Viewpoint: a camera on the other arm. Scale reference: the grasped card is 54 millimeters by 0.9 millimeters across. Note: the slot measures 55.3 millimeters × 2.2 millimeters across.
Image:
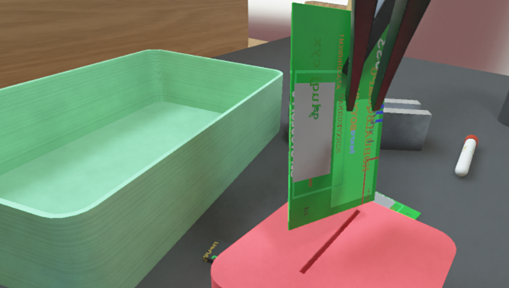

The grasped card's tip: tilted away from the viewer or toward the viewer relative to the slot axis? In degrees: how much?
toward, 12 deg

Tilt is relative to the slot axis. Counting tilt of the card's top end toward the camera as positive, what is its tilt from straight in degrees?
-12°

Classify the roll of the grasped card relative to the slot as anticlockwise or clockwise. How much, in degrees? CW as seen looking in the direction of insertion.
clockwise, 18 deg

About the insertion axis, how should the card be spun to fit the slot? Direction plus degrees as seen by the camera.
CCW 18°

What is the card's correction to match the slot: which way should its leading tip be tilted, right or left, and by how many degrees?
Left, 6 degrees

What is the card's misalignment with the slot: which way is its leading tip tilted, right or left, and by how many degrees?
Right, 6 degrees

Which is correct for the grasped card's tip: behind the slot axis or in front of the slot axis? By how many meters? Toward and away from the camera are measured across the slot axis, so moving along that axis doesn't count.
behind, 0.0006 m
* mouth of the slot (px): (334, 237)
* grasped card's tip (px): (335, 214)
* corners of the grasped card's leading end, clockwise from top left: (290, 229), (371, 200), (372, 201), (291, 230)
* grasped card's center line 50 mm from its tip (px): (342, 104)
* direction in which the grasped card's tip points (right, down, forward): [-0.03, 0.95, 0.31]
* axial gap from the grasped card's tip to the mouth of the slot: 0.0134 m
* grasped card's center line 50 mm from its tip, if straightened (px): (353, 112)
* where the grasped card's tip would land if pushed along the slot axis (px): (331, 235)
